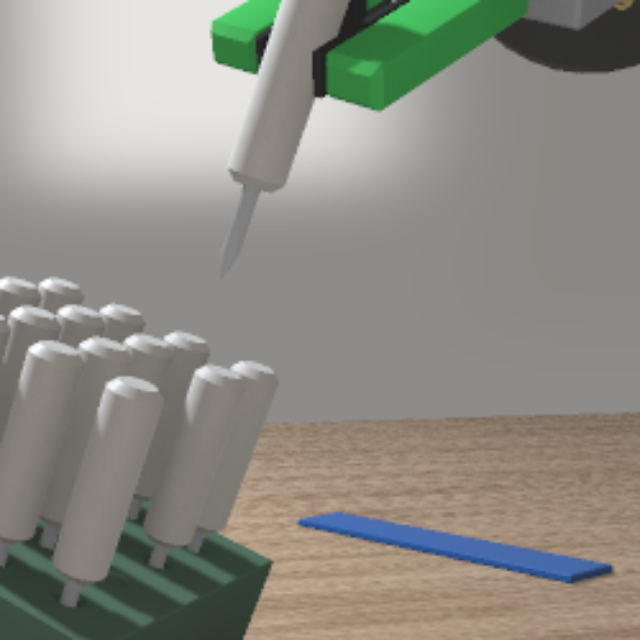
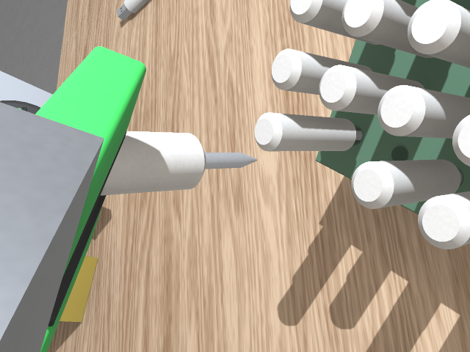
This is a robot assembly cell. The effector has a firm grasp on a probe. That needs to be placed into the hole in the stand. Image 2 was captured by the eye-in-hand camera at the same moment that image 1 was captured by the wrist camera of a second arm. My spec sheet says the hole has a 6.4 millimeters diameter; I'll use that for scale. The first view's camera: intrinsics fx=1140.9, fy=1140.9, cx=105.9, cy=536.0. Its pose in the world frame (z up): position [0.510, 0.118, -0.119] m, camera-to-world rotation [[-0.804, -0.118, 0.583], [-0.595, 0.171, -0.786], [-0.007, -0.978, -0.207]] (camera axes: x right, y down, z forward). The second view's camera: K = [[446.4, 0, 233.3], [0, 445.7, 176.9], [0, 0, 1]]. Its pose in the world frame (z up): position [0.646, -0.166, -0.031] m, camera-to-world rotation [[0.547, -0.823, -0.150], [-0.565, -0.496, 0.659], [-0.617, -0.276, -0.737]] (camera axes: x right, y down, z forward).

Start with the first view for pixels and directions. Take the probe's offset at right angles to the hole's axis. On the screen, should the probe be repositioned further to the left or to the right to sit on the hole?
It should be repositioned further to the left.

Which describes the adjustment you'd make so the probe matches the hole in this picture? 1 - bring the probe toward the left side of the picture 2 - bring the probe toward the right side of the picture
1

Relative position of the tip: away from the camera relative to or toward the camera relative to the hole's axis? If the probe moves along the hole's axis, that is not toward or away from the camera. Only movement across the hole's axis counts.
Away

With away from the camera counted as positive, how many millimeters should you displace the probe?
-1.0 mm
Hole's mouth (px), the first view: (116, 578)
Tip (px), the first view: (221, 277)
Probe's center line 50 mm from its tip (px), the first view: (306, 27)
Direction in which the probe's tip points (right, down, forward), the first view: [-0.29, 0.88, 0.37]
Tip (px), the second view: (256, 159)
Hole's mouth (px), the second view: (398, 154)
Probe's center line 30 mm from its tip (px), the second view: (152, 161)
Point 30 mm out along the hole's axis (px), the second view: (350, 155)
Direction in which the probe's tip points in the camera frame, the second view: [0.75, -0.04, 0.66]
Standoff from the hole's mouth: 72.4 mm
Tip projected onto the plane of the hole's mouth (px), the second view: (400, 157)
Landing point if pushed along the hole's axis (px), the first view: (120, 578)

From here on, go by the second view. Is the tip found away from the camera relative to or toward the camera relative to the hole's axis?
Toward
